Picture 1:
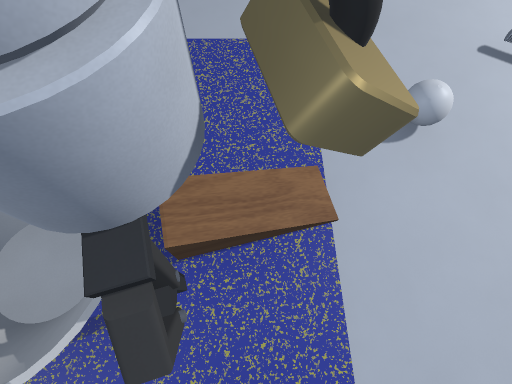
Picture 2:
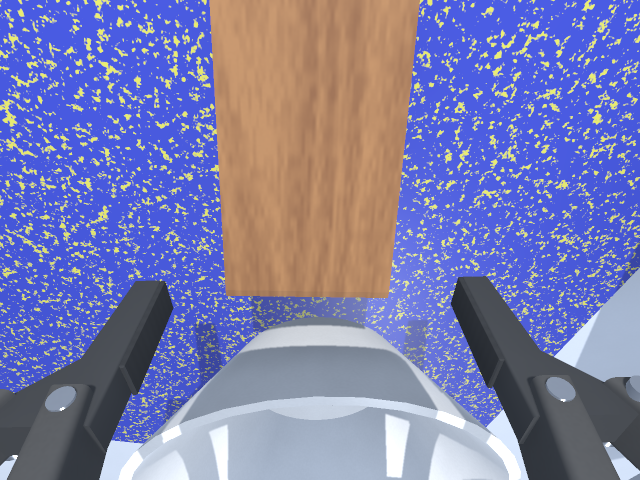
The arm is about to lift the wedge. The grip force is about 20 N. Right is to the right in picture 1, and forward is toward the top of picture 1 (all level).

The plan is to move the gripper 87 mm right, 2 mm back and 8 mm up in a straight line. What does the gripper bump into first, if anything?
Nothing
